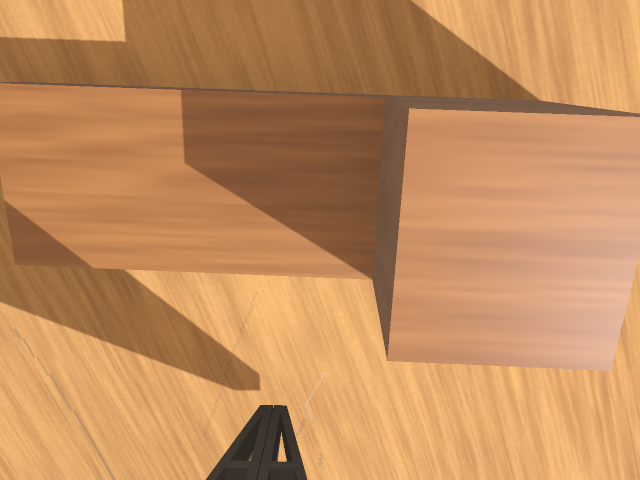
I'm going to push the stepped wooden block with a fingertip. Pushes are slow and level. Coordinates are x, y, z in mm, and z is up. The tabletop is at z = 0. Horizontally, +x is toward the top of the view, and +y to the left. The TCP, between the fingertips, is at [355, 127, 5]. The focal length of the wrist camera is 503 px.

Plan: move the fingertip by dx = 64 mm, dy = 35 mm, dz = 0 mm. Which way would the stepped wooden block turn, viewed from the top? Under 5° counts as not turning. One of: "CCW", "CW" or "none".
CW
